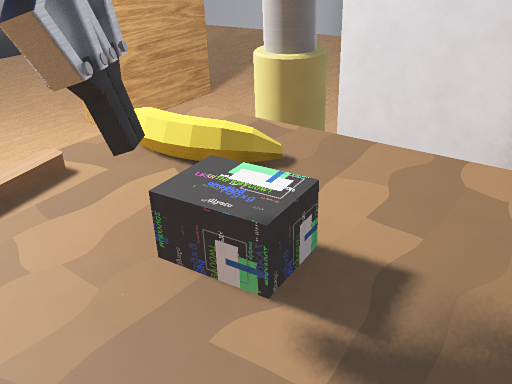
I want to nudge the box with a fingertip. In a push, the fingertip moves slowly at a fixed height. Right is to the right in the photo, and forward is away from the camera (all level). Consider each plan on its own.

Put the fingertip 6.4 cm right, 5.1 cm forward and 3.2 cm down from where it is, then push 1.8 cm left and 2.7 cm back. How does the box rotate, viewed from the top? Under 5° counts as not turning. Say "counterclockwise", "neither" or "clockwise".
neither

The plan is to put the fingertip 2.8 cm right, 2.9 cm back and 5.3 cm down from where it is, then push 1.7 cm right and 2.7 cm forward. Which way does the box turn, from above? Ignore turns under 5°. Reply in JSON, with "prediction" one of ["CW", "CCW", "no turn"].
{"prediction": "CCW"}

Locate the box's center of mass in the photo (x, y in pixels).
(236, 219)

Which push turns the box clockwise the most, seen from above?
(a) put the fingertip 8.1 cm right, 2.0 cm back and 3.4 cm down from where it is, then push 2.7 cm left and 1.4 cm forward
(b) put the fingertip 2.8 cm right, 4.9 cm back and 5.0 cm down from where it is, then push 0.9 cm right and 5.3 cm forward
(a)

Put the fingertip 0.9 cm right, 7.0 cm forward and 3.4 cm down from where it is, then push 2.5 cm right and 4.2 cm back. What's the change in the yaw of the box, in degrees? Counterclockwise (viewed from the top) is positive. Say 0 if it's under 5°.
0

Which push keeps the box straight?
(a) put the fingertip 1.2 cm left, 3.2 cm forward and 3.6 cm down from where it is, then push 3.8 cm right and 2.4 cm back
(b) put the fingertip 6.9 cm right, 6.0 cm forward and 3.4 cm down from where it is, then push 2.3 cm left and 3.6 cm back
(b)
